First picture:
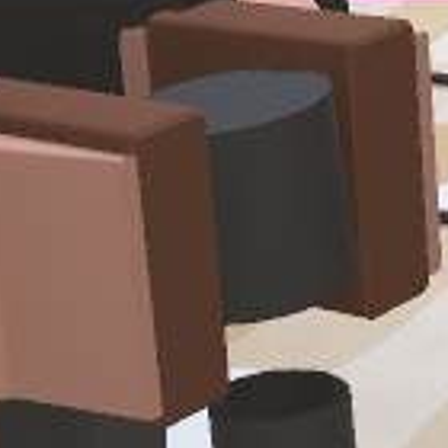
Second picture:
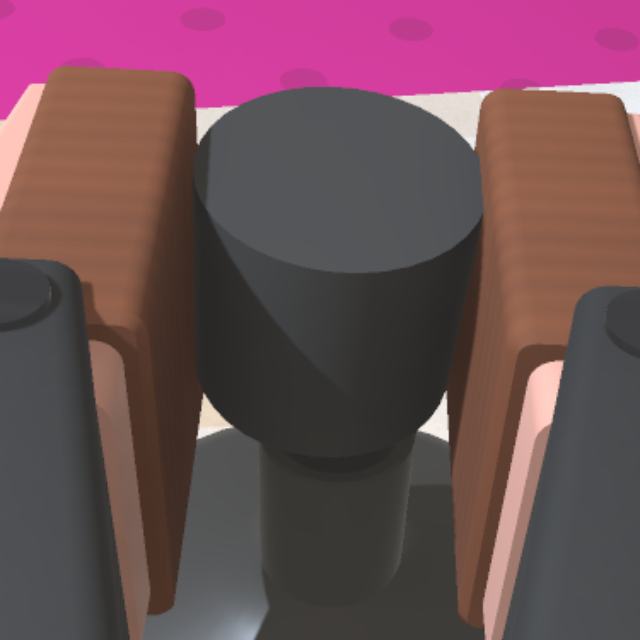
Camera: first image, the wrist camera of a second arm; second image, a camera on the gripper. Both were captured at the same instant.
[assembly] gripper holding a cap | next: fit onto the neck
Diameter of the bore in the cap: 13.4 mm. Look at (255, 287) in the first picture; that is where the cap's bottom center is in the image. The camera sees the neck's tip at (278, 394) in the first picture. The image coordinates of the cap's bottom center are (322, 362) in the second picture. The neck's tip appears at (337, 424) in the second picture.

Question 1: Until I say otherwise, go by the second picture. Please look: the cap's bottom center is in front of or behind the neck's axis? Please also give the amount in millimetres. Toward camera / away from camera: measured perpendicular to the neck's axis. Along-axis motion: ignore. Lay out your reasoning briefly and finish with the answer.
The second picture: bottom at (322, 362), neck at (337, 424)
The first picture: bottom at (255, 287), neck at (278, 394)
Let g be the gap along the axis, d the offset away from the second picture's camera, and s the offset to the right in the second picture
s ≈ -1.2 mm
In the second picture it looks 4.1 mm out along the axis: 0.68 g + 0.73 d + 0.01 s = 4.1
In the first picture it looks 8.9 mm out along the axis: 0.93 g - 0.25 d - 0.27 s = 8.9
Solving: g = 8.6 mm, d = -2.4 mm
=> In front, 2.4 mm
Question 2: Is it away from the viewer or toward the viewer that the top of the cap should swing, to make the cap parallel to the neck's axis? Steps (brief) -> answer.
Bottom at (322, 362)
10 mm back along its center line: (333, 249)
If it were straight, that would be at (326, 245)
The difference has a component of 3.8 px toward the viewer
At about 10.33 px/mm, that's 3.8 / 10.33 = 0.4 mm
Its top leans asin(0.4 / 10) = 2° that way, so its bottom points away from the viewer
=> Away
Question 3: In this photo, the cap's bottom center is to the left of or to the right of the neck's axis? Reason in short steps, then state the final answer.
Bottom at (322, 362), neck at (337, 424)
Gap along the axis ≈ 8.6 mm
Pushed straight on, it lands at (319, 447)
Its miss has a component of 16.7 px to the left
Scale that way ≈ 13.67 px/mm
Offset = 16.7 / 13.67 = 1.2 mm
=> Left
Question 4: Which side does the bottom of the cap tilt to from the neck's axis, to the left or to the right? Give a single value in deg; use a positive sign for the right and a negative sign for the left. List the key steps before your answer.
Bottom at (322, 362)
10 mm back along its center line: (333, 249)
If it were straight, that would be at (326, 245)
The difference has a component of 7.1 px to the right
At about 16.3 px/mm, that's 7.1 / 16.3 = 0.4 mm
Its top leans asin(0.4 / 10) = 2° that way, so its bottom points to the left
=> -2
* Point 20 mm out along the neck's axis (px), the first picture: (253, 160)
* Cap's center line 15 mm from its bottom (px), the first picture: (225, 111)
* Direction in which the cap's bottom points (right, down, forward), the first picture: [0.20, 0.91, 0.37]
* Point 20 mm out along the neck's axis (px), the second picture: (348, 203)
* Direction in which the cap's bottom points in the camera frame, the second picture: [-0.09, 0.64, 0.76]
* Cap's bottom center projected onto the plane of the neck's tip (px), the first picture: (265, 384)
